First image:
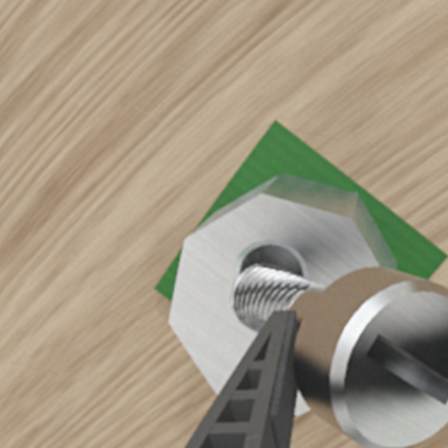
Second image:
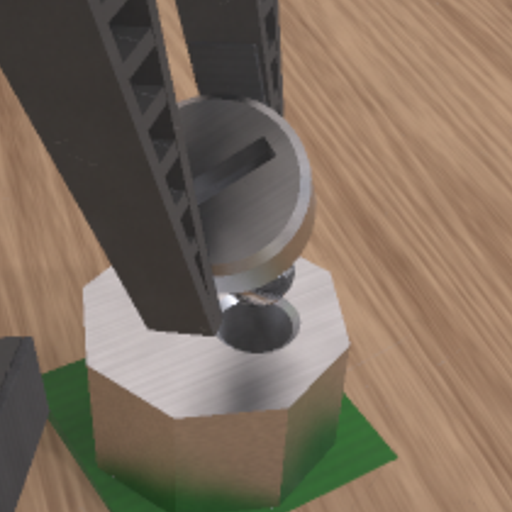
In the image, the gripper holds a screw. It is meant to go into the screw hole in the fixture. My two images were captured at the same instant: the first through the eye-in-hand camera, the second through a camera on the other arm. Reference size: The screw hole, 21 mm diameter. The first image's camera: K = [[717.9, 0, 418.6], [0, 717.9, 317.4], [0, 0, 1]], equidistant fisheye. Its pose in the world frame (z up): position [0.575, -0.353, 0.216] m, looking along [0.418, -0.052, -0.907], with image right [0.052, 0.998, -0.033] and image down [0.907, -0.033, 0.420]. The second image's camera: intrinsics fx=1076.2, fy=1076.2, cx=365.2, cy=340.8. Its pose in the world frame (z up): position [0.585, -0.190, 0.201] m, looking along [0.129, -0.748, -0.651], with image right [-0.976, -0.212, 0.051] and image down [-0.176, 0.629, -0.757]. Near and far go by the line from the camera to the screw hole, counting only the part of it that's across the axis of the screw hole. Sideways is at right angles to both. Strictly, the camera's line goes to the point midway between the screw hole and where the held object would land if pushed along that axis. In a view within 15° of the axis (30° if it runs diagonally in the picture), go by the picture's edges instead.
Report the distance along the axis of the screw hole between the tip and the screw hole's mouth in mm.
18 mm
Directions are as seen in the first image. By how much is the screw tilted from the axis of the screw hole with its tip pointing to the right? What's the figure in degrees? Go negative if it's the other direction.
-27.7
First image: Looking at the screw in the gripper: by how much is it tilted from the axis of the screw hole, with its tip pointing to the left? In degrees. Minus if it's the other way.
27.7
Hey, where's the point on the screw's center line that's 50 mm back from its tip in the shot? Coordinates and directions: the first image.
(348, 339)
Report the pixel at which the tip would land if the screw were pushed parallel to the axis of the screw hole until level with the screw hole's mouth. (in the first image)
(269, 277)
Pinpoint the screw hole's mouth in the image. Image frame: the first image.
(270, 277)
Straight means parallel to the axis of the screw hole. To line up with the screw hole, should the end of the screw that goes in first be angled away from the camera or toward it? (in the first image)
toward
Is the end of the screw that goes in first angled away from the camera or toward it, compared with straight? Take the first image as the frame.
away
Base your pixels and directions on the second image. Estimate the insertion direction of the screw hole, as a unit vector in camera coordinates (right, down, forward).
[-0.12, 0.69, 0.71]
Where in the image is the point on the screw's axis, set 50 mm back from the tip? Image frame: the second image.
(232, 218)
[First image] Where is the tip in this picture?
(259, 295)
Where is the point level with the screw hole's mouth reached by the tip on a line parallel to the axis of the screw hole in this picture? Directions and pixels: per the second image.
(256, 320)
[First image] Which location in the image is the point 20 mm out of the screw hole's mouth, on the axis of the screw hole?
(259, 297)
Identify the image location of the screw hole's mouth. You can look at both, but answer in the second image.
(255, 320)
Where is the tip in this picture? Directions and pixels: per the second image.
(259, 271)
